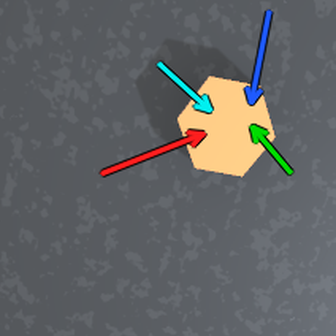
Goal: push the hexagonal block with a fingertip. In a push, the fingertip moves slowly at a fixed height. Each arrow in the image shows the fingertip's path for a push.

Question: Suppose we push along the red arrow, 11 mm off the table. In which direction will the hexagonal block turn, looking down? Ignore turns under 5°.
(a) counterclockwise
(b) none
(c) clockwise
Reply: b
